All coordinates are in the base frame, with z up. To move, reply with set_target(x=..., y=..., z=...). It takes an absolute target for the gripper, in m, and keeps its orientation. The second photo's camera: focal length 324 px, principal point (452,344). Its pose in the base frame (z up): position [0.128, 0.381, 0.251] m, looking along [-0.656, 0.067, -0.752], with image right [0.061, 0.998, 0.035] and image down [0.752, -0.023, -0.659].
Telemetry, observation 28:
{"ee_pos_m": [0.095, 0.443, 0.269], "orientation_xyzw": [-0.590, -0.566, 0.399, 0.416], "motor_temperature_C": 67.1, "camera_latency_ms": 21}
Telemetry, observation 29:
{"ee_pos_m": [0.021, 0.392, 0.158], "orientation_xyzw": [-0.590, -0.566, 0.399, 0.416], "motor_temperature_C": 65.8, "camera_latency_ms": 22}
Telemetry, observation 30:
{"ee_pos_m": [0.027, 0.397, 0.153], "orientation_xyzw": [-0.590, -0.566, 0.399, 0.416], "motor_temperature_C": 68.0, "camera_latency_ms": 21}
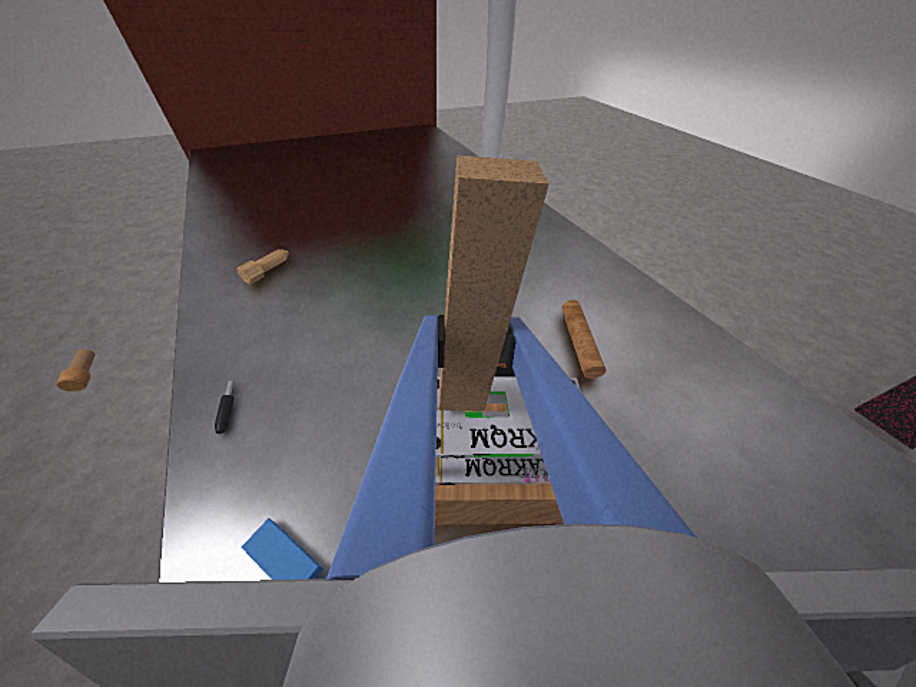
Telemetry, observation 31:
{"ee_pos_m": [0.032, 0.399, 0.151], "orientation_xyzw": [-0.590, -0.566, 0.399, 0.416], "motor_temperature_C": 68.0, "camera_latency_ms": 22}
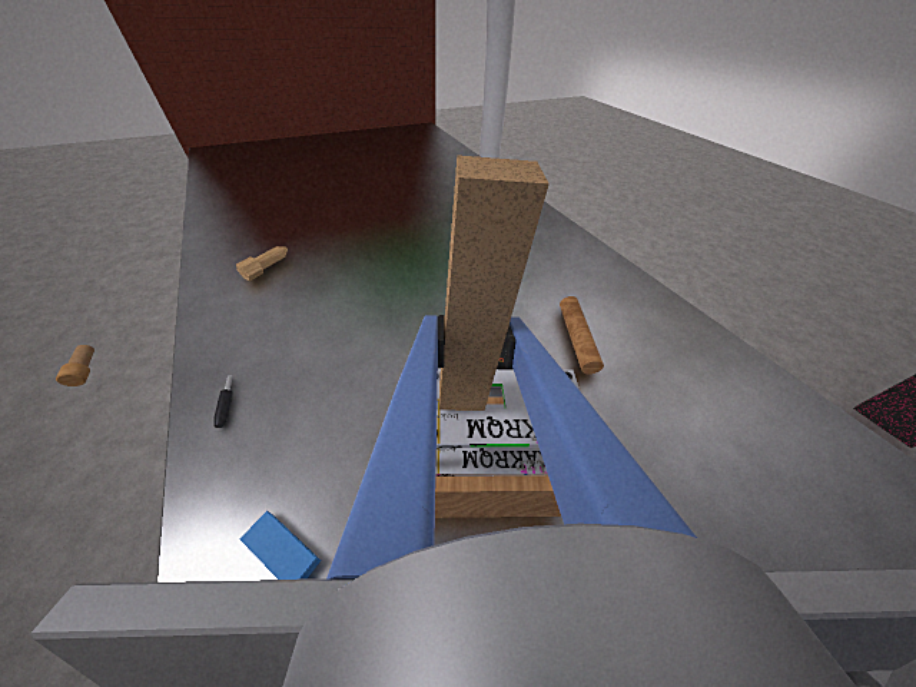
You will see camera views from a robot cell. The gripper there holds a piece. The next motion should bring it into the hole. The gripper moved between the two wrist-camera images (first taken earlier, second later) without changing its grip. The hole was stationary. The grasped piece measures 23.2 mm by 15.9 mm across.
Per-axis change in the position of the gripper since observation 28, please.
[-0.063, -0.044, -0.118]
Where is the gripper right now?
[0.032, 0.399, 0.151]
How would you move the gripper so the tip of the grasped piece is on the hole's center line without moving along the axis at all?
set_target(x=0.029, y=0.411, z=0.151)
